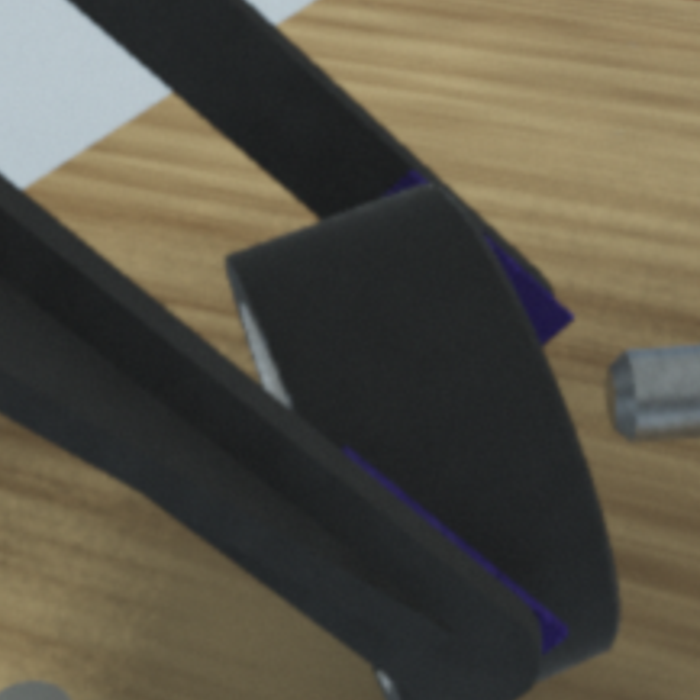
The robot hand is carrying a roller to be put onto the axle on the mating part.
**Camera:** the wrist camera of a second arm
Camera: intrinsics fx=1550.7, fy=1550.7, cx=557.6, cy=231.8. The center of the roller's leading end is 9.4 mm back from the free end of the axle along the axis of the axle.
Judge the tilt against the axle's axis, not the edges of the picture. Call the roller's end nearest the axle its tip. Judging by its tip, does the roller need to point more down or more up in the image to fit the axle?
down

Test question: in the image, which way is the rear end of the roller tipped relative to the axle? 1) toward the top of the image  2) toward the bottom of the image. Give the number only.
2

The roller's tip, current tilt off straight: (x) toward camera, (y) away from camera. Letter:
y

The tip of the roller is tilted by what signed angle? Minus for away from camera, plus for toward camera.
-4.4°
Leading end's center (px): (515, 413)
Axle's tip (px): (610, 397)
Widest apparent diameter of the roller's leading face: 498 px
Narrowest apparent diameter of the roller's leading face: 91 px
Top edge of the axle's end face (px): (608, 367)
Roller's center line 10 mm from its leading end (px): (415, 454)
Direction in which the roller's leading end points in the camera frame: [0.91, -0.34, 0.25]
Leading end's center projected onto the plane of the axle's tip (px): (615, 406)
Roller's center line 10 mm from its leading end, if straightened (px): (407, 421)
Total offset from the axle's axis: 2 mm
